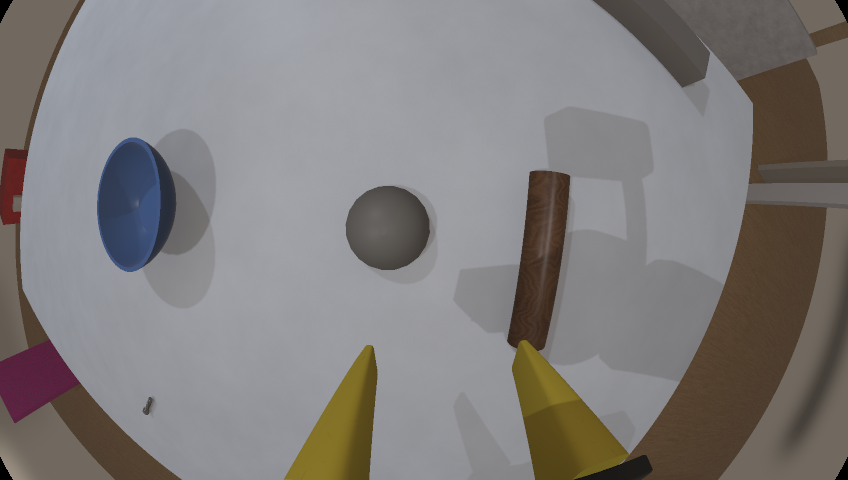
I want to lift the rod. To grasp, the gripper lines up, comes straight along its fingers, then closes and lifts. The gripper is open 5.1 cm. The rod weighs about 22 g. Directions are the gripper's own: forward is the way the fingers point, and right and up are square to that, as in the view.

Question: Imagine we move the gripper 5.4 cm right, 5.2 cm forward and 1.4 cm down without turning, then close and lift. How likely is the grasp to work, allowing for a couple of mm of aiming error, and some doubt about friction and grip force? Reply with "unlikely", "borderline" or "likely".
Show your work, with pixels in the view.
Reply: Open fingertips: (491, 301) and (575, 295)
Their height above the table: 0.9 cm
Way in: clear.
The fingers overlap it by 1.7 cm from their tips.
Width at the pads: 2.2 cm
Once gripped, the pads press on it head-on.
Weight: about 22 g
Center of mass: (540, 262)
The pads can hold that.
Answer: likely
